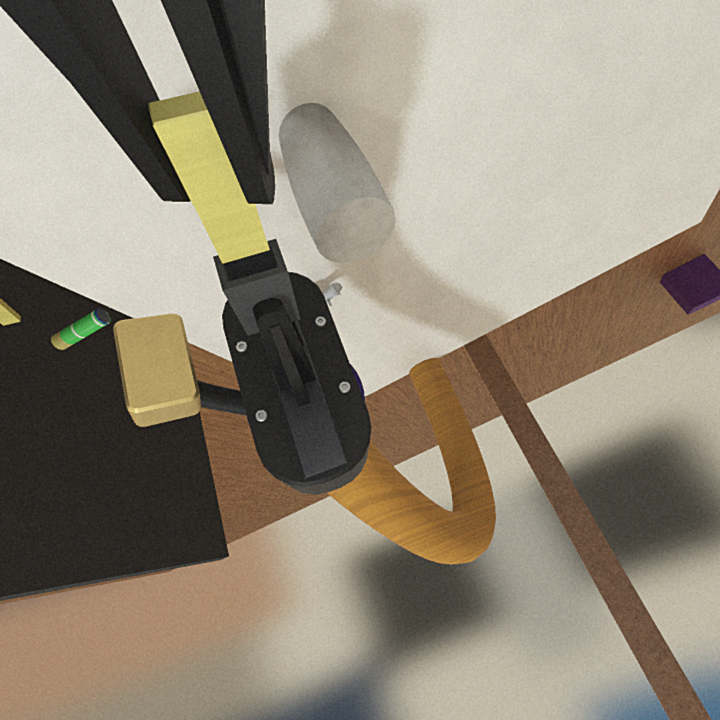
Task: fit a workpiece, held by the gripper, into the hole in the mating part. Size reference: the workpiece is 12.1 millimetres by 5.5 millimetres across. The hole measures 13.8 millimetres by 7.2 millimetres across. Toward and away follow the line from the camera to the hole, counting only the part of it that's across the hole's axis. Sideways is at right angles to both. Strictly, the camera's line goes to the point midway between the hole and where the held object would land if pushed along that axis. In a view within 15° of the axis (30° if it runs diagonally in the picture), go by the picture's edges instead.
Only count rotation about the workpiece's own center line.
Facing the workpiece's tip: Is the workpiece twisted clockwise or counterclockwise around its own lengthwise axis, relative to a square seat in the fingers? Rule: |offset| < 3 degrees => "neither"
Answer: clockwise
